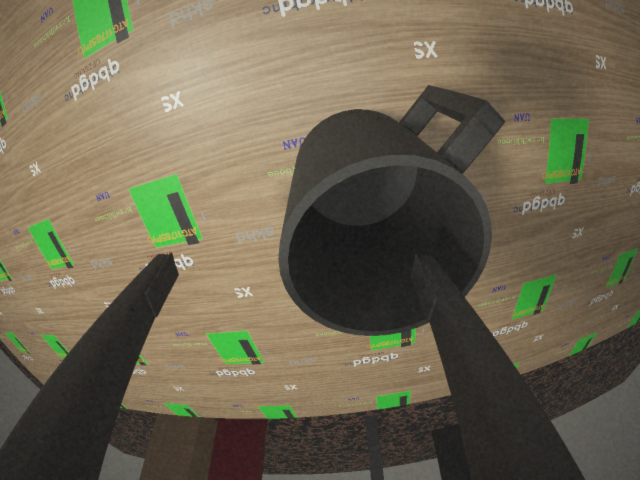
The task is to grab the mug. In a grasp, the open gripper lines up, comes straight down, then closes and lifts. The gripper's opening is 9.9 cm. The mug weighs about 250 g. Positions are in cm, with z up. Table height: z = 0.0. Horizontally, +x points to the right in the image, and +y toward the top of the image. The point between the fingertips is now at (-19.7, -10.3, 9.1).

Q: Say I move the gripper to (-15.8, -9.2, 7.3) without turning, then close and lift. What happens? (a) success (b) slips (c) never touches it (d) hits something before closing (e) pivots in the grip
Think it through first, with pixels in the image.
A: Open fingertips: (269, 219) and (483, 222)
Their height above the table: 7.3 cm
Way in: clear.
The fingers overlap it by 2.5 cm from their tips.
Width at the pads: 8.2 cm
Once gripped, the pads press on it head-on.
Weight: about 250 g
Center of mass: (376, 190), 0.4 cm horizontally from the middle of where it's gripped
The pads can hold that.
Answer: a
